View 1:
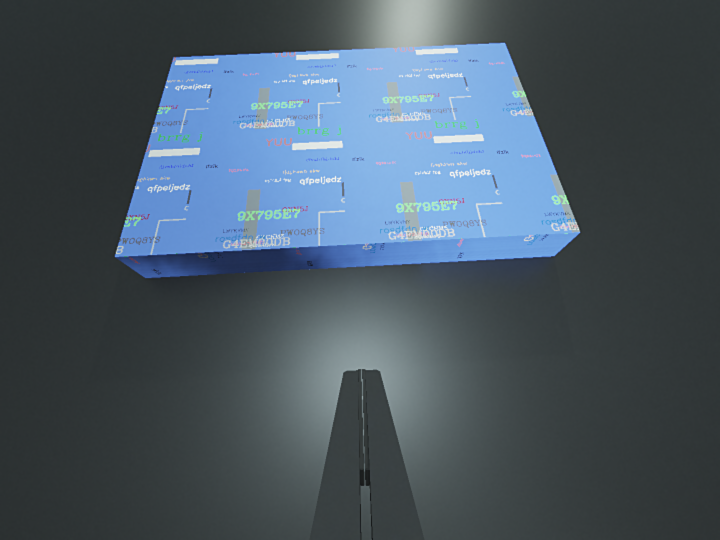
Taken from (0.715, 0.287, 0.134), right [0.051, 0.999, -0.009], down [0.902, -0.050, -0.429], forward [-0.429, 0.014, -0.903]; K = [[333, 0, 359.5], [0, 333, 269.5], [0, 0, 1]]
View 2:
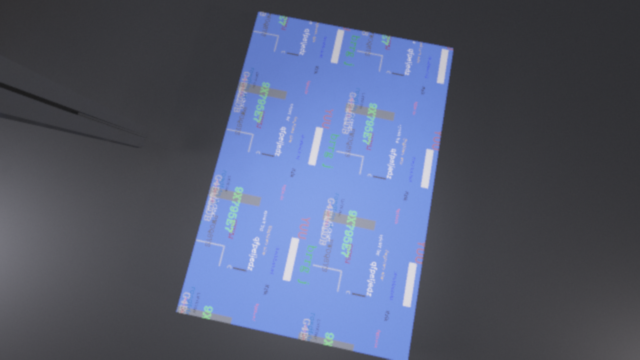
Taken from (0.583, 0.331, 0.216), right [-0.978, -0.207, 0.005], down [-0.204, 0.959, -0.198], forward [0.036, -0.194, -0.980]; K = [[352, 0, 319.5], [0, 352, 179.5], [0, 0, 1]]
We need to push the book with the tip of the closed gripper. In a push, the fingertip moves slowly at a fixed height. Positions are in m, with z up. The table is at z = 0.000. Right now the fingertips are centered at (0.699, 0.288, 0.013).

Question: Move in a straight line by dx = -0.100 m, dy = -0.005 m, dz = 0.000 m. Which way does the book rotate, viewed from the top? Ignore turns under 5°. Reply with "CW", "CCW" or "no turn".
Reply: no turn
